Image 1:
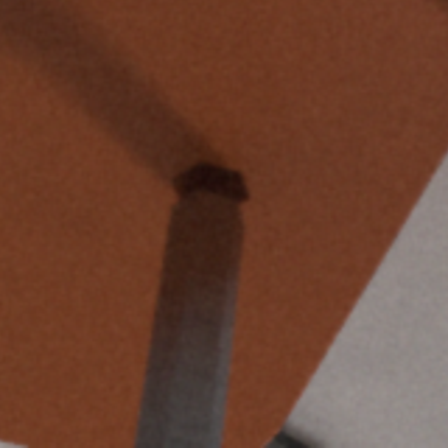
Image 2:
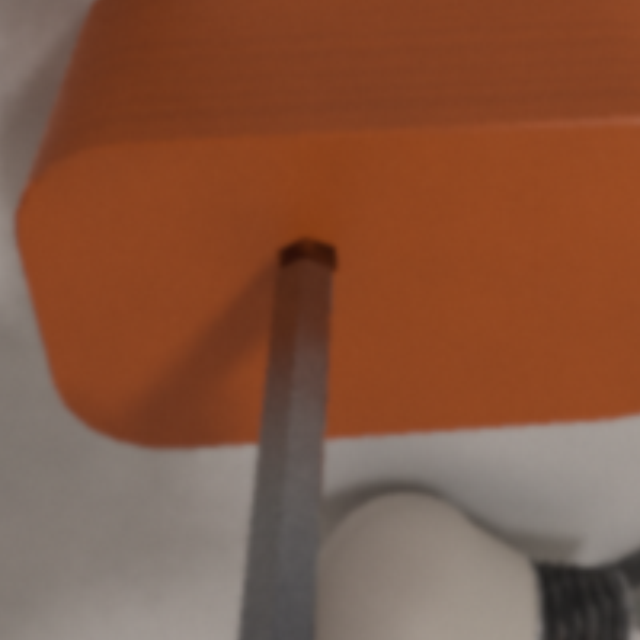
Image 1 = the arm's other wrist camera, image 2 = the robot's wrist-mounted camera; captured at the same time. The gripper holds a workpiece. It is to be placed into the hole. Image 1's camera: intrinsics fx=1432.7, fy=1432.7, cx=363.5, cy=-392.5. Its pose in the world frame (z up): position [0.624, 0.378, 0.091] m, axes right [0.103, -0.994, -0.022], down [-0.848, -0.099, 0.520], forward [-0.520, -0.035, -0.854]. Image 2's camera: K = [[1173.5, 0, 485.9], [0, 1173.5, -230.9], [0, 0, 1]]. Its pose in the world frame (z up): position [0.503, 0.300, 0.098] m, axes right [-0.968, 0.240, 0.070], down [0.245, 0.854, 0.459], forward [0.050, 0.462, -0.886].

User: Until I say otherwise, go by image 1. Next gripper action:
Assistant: It's lined up and straight, so guide it straight in.

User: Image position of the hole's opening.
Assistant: x=210, y=188

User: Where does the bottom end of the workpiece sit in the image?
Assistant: x=209, y=210

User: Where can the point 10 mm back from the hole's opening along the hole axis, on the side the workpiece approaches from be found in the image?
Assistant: x=193, y=319

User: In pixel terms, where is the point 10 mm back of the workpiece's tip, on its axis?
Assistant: x=191, y=345

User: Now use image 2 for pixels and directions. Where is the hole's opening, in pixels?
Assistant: x=307, y=260

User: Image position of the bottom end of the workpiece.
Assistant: x=305, y=276

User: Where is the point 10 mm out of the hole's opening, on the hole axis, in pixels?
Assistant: x=299, y=362

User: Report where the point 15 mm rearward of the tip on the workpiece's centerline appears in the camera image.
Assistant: x=292, y=443

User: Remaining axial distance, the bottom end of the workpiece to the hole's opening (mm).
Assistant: 2 mm

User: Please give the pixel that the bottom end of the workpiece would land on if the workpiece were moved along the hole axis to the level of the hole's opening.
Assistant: x=306, y=259

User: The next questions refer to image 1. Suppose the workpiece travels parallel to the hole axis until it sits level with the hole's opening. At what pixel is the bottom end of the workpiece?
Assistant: x=211, y=188
